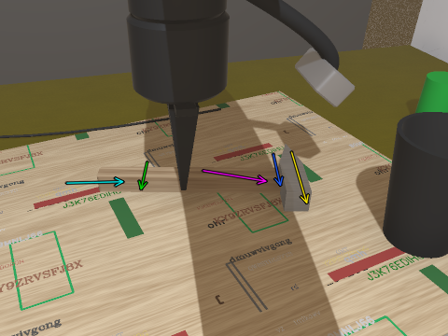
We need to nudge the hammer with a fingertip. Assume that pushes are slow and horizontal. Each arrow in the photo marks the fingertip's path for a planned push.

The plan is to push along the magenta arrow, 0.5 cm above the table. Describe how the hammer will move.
It slides, and turns counterclockwise by about 15° (seen from above).
